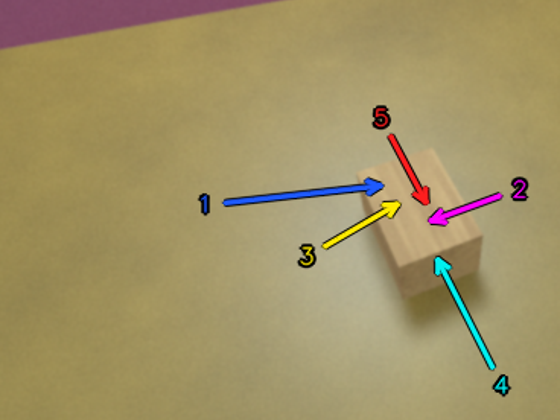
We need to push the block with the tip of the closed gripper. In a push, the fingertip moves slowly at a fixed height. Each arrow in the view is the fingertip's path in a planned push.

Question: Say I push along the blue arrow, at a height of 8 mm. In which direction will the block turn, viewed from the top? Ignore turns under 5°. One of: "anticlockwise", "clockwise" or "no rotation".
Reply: clockwise
